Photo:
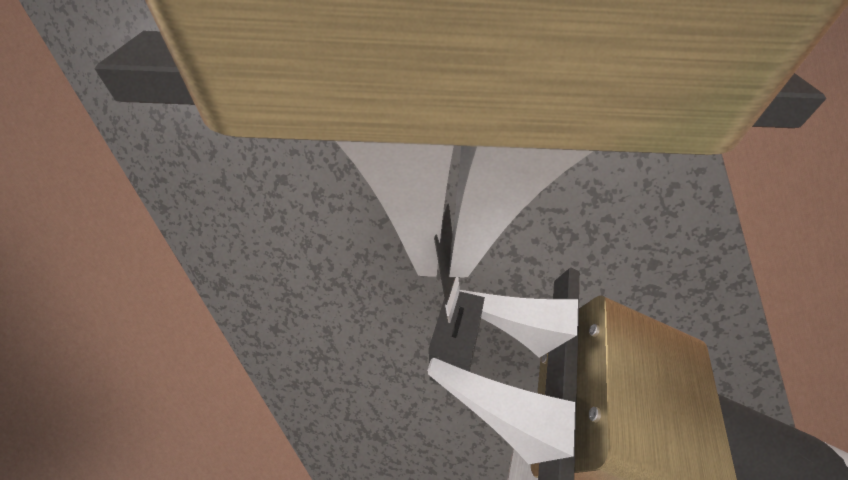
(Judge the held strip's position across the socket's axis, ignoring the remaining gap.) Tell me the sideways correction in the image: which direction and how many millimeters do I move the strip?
Right, 1.8 mm
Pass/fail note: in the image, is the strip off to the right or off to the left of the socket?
Off to the left
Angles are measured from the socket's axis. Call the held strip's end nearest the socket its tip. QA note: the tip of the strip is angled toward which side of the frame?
Right
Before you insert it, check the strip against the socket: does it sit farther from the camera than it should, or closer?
Closer
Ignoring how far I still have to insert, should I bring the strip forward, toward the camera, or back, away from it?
I should bring it back.
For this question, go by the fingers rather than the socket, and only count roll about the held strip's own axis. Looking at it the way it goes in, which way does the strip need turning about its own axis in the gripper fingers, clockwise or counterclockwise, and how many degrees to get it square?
16° counterclockwise
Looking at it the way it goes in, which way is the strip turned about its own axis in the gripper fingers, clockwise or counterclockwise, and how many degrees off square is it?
16° clockwise
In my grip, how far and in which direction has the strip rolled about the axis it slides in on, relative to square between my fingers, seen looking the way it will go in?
16° clockwise
